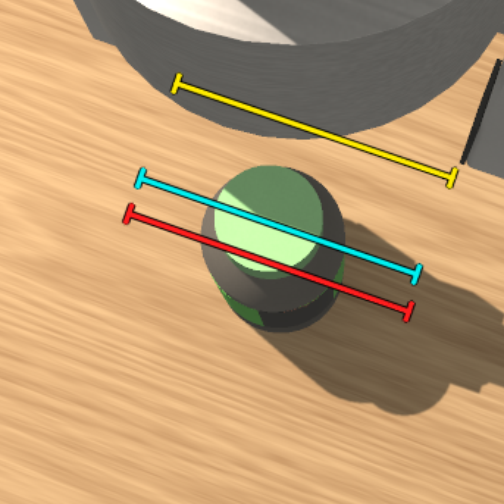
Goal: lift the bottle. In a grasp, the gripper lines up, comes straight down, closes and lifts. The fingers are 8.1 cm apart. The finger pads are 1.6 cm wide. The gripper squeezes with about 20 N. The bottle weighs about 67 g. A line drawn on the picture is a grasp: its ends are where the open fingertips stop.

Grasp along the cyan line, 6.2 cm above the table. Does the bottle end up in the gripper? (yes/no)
yes
